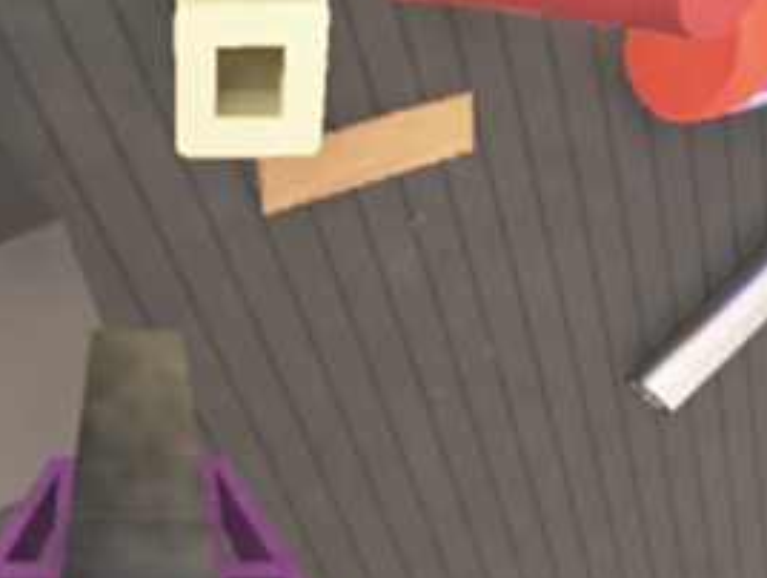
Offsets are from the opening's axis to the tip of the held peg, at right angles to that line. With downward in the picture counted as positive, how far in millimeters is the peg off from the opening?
+23.9 mm
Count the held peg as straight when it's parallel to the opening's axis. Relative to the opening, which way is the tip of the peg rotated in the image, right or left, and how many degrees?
Left, 6 degrees
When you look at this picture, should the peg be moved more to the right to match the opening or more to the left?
right
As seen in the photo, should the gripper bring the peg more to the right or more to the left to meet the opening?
It should bring it more to the right.
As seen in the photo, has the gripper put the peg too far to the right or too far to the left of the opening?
It has put it too far to the left.
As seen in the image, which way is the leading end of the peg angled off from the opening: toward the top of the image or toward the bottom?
bottom
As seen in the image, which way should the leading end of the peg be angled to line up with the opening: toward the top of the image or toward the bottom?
top
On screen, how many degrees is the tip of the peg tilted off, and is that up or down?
4°, down
